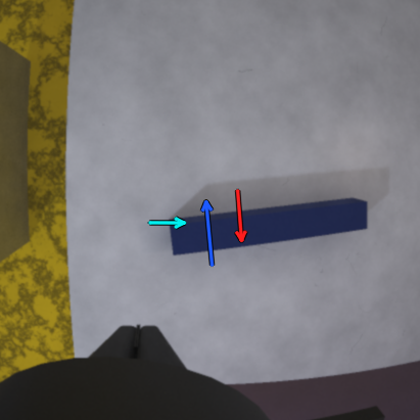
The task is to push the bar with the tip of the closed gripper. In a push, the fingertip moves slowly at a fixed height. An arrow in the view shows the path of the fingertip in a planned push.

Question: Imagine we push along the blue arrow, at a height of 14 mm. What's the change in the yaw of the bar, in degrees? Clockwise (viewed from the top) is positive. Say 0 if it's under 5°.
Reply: 25
